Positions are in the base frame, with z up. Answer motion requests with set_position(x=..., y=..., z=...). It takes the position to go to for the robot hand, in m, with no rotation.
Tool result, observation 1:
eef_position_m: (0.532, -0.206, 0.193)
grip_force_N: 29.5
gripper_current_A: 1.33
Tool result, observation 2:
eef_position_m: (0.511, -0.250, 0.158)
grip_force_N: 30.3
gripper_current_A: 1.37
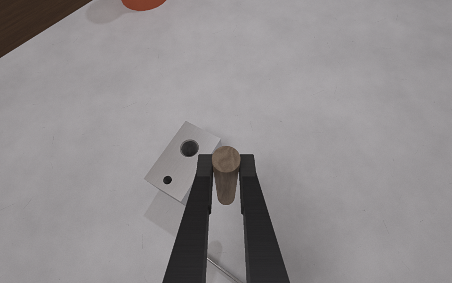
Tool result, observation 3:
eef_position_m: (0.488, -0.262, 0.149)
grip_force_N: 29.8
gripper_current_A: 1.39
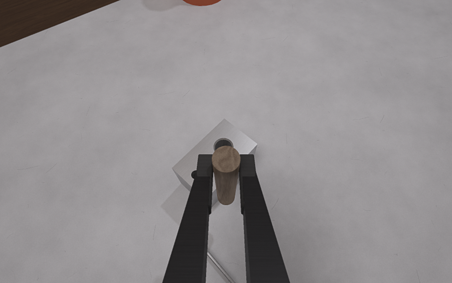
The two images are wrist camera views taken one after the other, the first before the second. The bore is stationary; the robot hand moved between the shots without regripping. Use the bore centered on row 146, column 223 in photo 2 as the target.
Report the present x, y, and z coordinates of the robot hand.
(0.488, -0.262, 0.149)

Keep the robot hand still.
set_position(x=0.488, y=-0.262, z=0.149)
